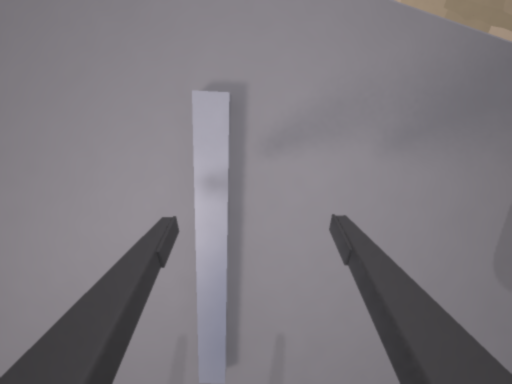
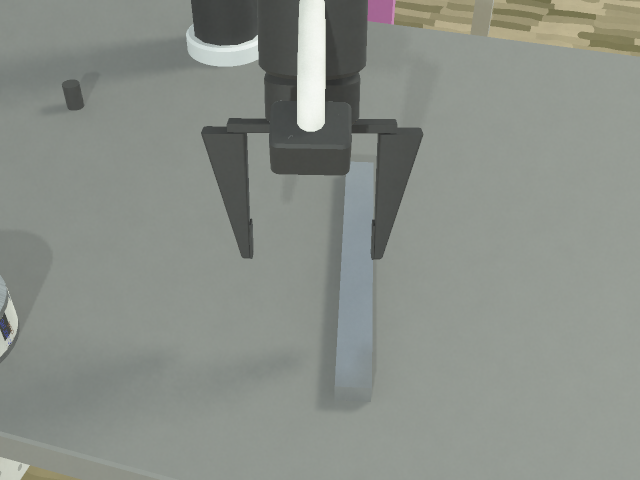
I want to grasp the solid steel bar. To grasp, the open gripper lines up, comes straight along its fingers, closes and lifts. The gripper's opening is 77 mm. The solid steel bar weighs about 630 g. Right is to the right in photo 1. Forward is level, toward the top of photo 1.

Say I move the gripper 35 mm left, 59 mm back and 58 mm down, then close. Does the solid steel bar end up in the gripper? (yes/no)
yes

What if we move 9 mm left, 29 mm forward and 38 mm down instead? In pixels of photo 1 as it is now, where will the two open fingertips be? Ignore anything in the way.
(178, 157) and (300, 156)

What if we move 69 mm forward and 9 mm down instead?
(171, 78) and (336, 77)

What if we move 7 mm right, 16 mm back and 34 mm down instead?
(205, 226) and (321, 225)

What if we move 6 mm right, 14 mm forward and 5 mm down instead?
(189, 193) and (340, 192)

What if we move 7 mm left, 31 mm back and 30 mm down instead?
(185, 249) and (301, 248)

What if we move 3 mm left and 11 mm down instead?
(178, 215) and (318, 214)

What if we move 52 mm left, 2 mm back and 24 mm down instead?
(104, 211) and (232, 210)

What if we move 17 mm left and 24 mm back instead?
(149, 265) and (294, 264)
